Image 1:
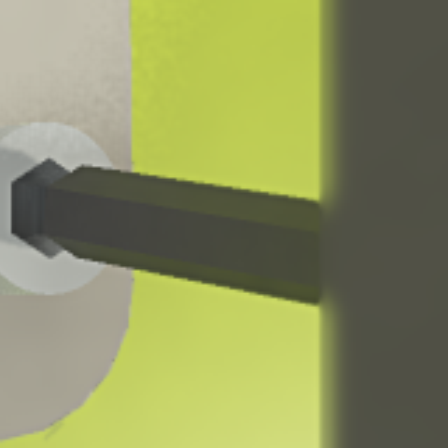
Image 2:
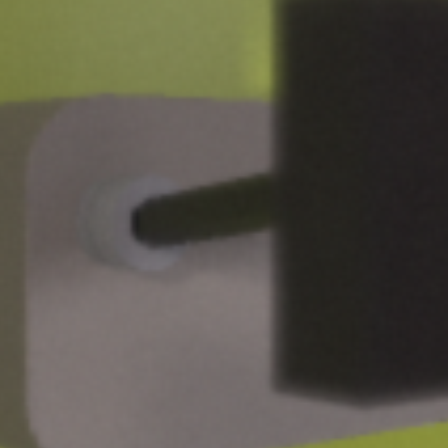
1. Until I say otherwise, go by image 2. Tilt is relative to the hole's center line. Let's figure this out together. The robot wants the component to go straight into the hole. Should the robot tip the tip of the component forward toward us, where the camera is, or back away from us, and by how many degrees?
Forward toward us, 2 degrees.
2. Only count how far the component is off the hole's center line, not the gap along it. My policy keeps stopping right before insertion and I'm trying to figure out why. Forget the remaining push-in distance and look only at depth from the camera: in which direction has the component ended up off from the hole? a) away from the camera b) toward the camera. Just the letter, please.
b
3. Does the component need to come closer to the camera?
No.
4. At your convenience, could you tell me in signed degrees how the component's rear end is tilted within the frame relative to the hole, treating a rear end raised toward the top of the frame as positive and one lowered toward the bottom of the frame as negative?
+7°
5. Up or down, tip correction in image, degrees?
Up 7°
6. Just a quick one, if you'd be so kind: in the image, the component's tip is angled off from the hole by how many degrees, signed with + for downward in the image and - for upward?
+7°
